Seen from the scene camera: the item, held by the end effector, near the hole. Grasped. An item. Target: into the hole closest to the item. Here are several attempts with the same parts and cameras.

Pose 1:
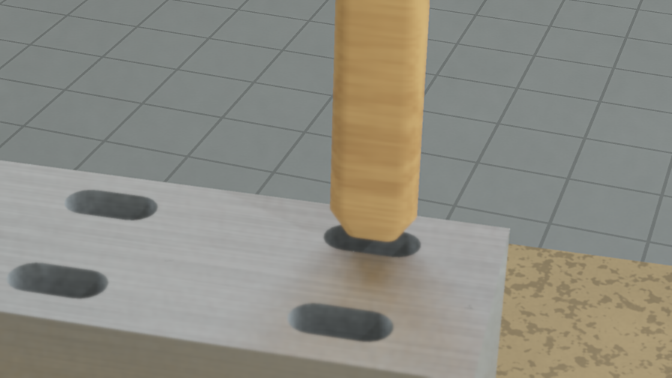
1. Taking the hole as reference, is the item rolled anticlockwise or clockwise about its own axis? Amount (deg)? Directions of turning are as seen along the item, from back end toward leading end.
0°
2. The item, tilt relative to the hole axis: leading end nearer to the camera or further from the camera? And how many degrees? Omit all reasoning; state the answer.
0°
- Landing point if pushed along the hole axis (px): [372, 240]

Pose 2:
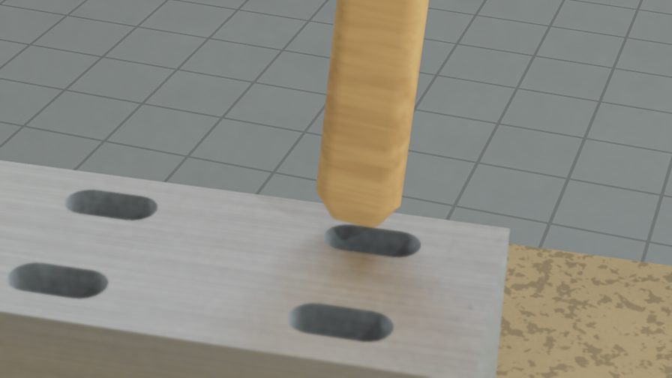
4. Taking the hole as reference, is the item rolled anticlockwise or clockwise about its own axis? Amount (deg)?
Clockwise, 3°
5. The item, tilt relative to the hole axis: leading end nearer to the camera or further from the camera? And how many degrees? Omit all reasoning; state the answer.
Nearer, 3°
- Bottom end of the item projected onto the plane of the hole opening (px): [355, 228]
